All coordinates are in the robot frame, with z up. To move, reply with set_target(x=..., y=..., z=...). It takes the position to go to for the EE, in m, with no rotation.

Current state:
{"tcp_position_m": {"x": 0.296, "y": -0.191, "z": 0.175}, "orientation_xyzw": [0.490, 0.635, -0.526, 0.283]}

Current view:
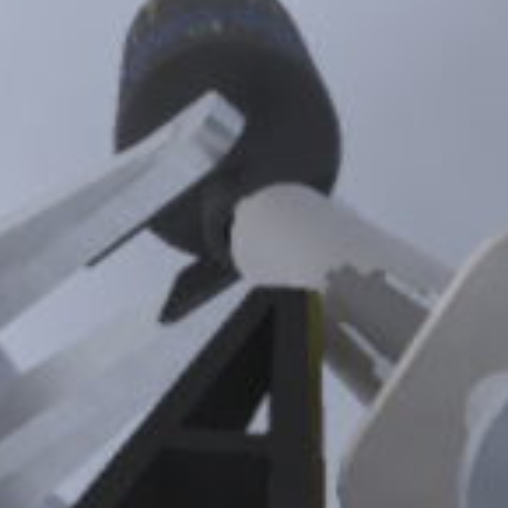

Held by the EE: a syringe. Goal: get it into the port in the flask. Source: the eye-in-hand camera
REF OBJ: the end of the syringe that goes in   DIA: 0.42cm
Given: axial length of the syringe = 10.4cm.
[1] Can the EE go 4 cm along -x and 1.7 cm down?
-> set_target(x=0.256, y=-0.191, z=0.158)
